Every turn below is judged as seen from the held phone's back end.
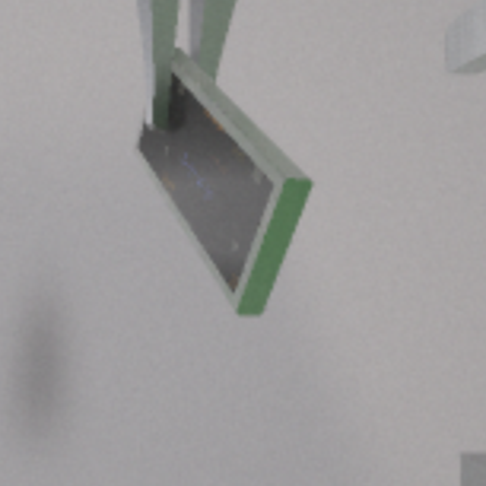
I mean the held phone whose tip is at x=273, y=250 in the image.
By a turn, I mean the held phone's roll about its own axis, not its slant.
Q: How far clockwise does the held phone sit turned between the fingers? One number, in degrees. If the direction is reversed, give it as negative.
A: 6.7
